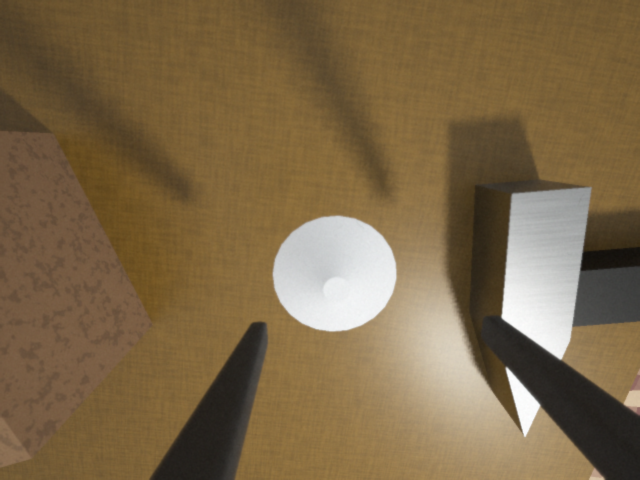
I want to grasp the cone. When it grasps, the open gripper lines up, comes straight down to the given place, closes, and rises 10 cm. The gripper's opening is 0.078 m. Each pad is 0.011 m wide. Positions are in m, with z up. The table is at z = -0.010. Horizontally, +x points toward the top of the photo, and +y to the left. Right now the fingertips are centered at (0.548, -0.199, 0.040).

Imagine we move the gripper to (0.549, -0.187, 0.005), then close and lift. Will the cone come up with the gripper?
No

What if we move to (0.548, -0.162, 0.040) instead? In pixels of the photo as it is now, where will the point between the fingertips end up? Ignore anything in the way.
(272, 330)

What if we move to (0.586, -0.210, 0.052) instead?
(422, 239)
